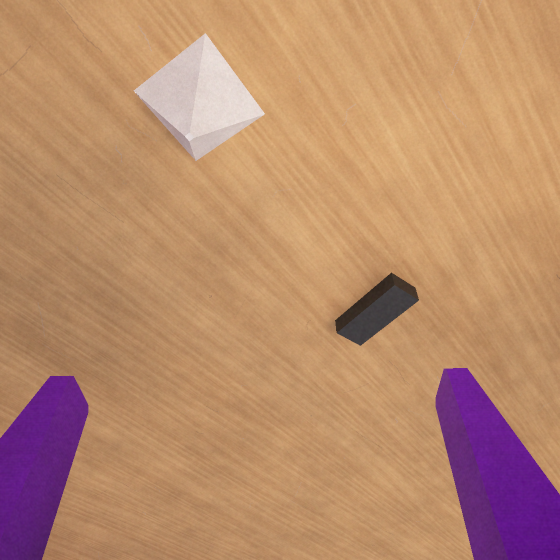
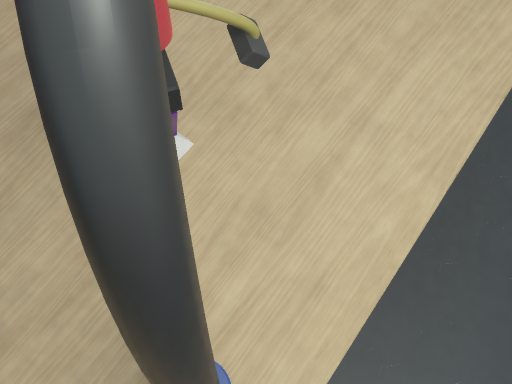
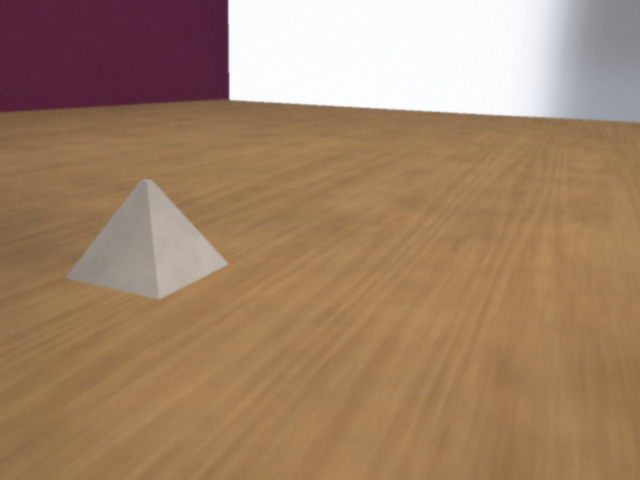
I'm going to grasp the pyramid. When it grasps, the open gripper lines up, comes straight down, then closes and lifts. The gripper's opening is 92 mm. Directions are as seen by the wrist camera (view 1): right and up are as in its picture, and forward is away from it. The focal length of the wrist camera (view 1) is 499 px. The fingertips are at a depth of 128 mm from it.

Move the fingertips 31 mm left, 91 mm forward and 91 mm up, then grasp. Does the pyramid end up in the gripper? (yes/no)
no

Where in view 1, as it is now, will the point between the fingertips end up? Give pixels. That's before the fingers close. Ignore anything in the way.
(196, 136)

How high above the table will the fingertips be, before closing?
32 mm

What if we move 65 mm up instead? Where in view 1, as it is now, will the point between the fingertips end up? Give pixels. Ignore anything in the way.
(258, 135)

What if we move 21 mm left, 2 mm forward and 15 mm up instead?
(176, 328)
